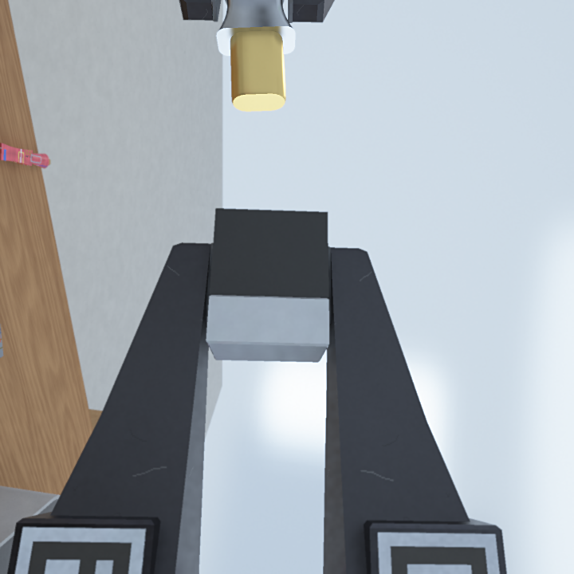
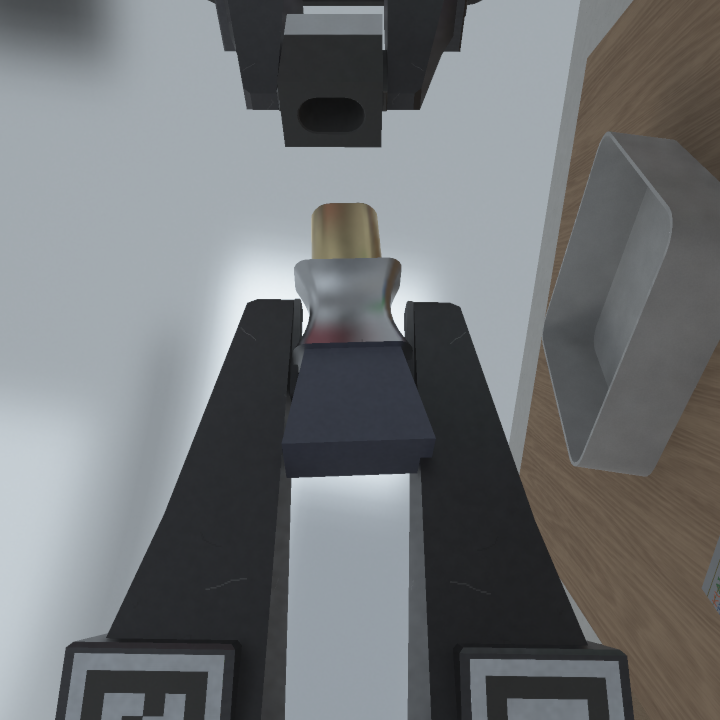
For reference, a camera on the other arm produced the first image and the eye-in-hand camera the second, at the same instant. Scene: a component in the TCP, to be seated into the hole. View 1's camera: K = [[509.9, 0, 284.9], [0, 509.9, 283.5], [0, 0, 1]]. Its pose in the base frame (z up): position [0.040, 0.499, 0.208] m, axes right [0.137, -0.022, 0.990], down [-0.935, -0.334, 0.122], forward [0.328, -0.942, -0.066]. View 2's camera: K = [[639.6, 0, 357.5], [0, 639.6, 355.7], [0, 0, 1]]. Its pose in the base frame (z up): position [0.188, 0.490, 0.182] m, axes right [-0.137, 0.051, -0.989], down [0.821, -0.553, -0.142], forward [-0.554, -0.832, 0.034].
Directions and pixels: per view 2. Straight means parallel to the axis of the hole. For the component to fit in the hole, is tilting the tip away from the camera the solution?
No
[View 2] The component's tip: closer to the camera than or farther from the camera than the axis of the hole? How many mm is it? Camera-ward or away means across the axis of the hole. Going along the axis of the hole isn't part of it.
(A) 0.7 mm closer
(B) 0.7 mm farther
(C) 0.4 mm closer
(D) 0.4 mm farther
A
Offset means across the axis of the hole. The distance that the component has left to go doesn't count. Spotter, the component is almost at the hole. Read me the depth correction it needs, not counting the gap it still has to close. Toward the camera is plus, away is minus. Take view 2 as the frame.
-0.7 mm
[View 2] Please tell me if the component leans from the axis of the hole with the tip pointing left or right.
Left
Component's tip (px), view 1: (258, 102)
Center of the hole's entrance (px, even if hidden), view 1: (271, 228)
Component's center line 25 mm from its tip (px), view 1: (254, 2)
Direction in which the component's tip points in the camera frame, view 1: [0.05, 0.97, -0.25]
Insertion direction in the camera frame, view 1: [-0.02, 0.94, -0.33]
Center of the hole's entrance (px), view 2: (331, 116)
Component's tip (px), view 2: (344, 217)
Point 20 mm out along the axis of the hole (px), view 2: (327, 186)
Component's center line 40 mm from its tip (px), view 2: (355, 413)
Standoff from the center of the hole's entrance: 28.1 mm
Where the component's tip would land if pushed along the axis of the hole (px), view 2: (348, 114)
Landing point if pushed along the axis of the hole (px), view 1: (253, 226)
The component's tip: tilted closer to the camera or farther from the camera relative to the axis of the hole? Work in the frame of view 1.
Farther
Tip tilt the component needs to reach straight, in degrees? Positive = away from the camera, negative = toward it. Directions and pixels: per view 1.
-5°
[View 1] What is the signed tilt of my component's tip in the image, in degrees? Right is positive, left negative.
4°
